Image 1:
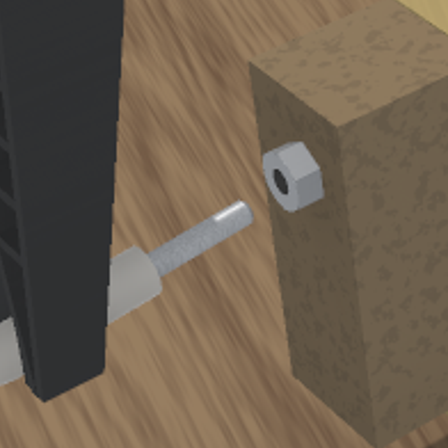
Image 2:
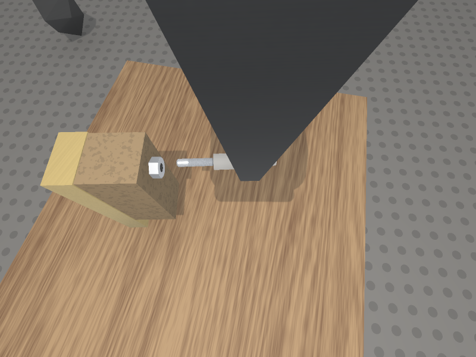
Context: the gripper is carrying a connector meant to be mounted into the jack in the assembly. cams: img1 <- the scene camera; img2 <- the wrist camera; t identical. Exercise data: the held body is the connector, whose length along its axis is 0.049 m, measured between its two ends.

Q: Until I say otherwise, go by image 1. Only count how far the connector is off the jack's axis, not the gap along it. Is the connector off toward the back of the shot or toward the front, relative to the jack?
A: Toward the front

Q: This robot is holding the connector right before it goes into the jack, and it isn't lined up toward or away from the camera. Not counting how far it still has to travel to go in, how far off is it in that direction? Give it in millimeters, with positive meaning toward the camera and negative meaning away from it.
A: +1.8 mm

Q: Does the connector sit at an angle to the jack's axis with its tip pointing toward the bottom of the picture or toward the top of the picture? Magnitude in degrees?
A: up, 4°

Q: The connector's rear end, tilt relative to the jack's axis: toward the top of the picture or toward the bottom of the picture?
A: down
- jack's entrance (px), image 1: (280, 181)
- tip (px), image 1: (248, 210)
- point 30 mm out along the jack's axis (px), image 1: (105, 266)
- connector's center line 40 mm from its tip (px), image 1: (13, 348)
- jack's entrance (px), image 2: (161, 167)
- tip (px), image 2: (177, 162)
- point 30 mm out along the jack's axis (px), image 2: (222, 166)
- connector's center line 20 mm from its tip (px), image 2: (217, 161)
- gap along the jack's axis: 7.4 mm
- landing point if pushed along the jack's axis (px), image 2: (162, 163)
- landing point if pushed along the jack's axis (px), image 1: (289, 189)
